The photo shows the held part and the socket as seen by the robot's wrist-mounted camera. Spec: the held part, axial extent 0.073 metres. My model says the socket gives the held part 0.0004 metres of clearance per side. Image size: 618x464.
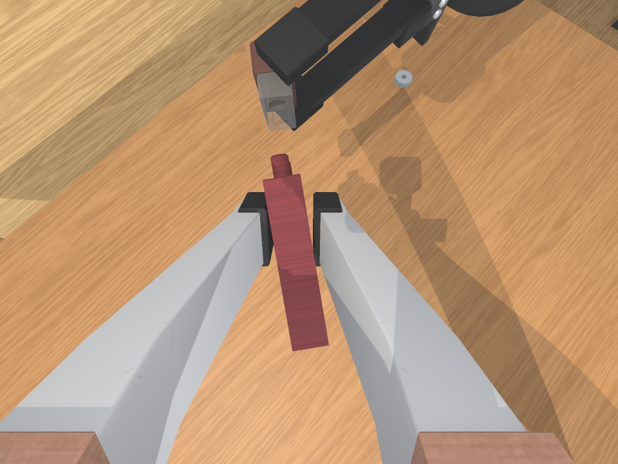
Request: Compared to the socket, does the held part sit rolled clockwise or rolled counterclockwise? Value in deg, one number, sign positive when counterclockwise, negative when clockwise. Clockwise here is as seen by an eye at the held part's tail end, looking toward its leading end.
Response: 0

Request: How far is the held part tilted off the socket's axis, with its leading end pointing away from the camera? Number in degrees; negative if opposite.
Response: -9

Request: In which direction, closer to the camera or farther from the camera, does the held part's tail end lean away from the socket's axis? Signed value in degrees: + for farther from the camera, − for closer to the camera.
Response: 9

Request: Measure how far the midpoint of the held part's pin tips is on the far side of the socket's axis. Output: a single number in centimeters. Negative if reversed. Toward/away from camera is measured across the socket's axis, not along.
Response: -0.6

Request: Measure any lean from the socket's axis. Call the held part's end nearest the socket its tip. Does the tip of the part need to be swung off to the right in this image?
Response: Yes.

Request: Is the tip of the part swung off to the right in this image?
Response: No.
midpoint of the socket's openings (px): (279, 114)
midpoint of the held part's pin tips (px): (280, 159)
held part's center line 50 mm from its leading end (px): (301, 277)
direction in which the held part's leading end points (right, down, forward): [-0.17, -0.98, -0.06]
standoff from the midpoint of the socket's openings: 2.2 cm
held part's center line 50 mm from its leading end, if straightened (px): (294, 280)
